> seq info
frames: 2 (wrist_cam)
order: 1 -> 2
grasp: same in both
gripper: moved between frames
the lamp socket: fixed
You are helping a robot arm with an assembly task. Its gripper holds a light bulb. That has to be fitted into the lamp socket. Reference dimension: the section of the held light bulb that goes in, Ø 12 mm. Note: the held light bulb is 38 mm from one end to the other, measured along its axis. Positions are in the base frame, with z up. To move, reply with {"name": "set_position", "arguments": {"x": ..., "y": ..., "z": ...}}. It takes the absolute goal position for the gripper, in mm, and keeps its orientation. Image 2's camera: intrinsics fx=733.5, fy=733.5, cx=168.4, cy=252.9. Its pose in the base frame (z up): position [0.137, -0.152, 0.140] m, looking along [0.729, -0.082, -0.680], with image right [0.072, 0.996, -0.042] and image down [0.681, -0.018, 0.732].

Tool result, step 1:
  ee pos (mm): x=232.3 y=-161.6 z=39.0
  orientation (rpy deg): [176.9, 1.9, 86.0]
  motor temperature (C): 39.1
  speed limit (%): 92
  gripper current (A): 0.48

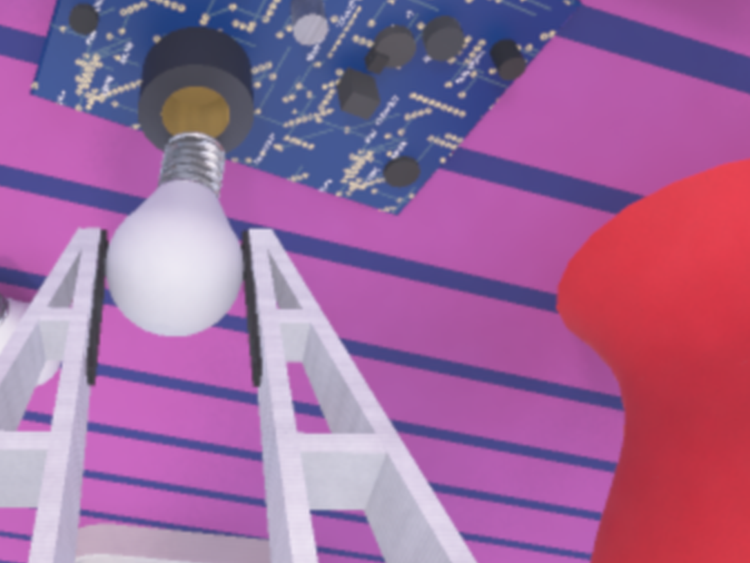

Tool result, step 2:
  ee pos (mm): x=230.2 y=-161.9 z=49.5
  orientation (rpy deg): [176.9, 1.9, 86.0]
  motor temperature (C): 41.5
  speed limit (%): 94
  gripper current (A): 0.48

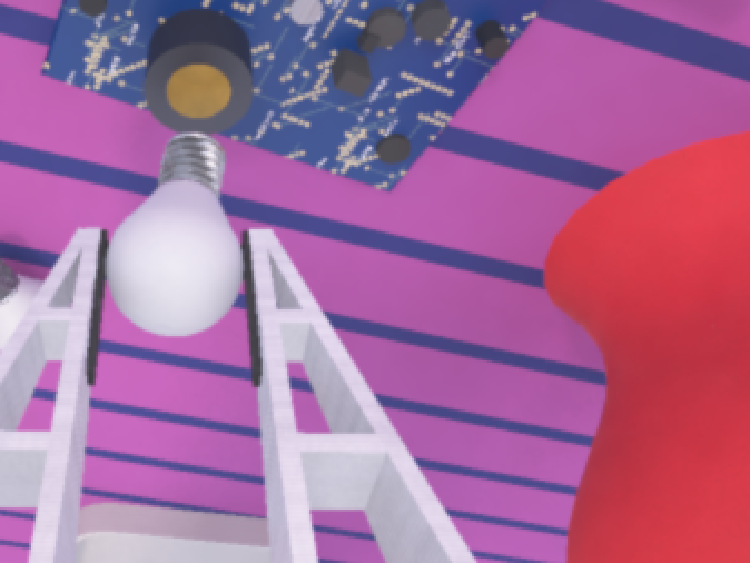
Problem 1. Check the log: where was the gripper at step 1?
x=232.3 y=-161.6 z=39.0
